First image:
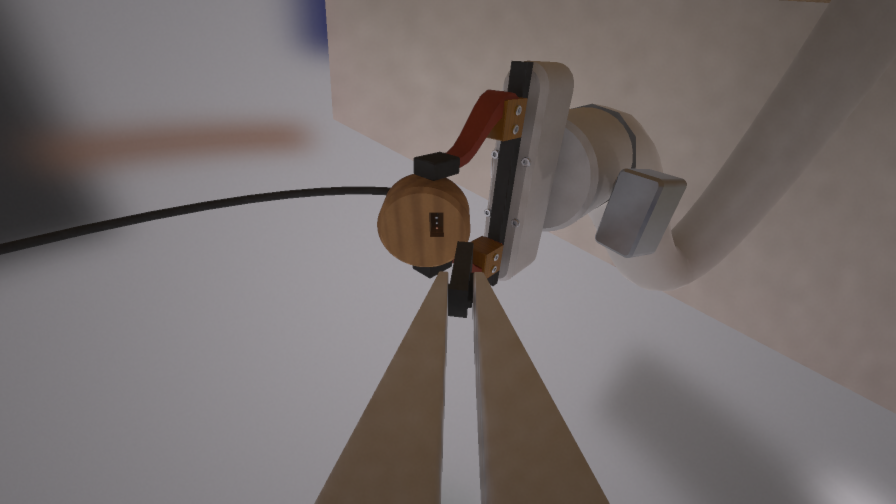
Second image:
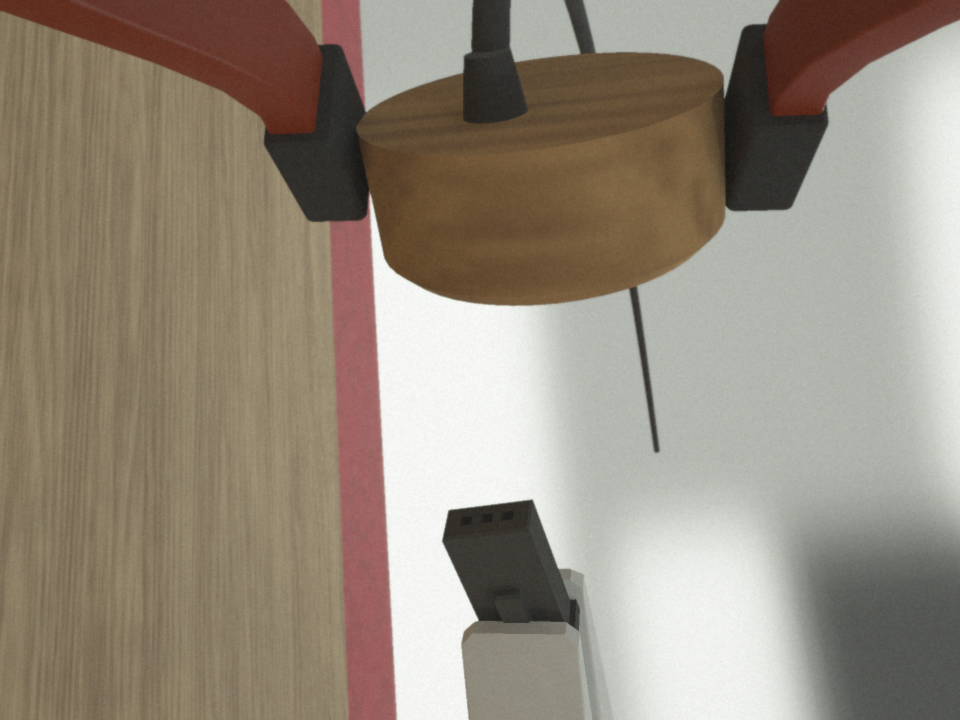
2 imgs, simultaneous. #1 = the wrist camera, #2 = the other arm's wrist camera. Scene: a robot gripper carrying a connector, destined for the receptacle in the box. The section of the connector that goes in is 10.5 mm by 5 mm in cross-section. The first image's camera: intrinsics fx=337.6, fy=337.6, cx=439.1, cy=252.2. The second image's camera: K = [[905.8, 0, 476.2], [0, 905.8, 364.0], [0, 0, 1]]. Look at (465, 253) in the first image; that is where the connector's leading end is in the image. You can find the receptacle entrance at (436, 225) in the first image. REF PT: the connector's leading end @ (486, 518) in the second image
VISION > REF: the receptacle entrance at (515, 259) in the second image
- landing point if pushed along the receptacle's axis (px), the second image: (449, 307)
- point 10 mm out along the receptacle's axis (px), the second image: (525, 338)
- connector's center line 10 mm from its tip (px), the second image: (510, 575)
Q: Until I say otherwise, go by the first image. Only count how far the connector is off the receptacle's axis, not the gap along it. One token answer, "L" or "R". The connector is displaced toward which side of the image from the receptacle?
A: R
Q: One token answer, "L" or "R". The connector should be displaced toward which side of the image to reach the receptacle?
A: L
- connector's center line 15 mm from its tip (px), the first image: (459, 288)
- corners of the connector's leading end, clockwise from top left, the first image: (457, 240), (473, 241), (472, 265), (457, 264)
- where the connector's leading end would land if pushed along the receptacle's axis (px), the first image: (464, 213)
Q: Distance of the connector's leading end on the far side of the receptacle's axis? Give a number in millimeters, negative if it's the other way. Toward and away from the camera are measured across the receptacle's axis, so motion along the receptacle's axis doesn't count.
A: -6
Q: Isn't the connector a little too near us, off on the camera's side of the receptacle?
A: Yes
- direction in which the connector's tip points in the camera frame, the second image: [-0.29, -0.78, -0.55]
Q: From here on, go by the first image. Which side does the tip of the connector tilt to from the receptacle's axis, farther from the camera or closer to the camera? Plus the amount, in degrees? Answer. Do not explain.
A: 8.1 degrees closer
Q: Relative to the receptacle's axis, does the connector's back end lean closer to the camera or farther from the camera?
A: farther
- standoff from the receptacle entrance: 27 mm
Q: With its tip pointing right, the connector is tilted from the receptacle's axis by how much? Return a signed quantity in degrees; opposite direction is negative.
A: 6.2
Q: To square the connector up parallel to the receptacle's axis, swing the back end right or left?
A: right
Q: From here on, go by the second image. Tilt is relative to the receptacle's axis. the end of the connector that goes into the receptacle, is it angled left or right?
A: left
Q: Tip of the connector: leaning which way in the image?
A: Left
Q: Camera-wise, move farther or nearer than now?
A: Farther
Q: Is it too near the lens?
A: Yes
